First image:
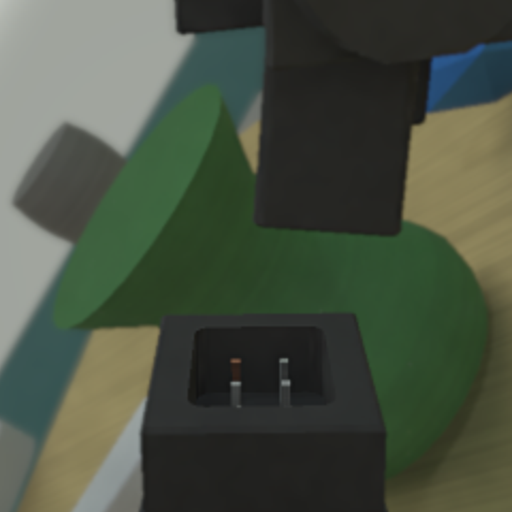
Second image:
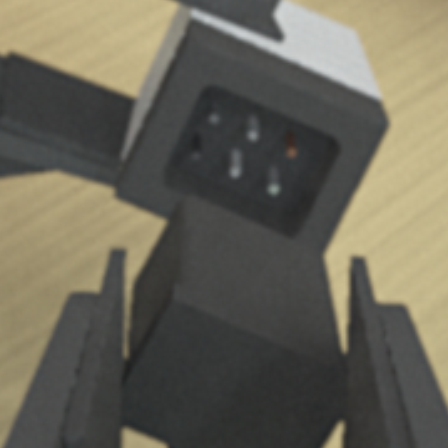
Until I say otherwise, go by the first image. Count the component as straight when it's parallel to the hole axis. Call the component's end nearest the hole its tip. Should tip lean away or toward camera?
away
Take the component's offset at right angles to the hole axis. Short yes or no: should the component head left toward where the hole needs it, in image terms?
Yes
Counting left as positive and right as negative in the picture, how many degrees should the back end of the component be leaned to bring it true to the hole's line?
4°
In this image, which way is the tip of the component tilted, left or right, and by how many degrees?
Left, 4 degrees
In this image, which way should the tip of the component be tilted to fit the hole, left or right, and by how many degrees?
Right, 4 degrees
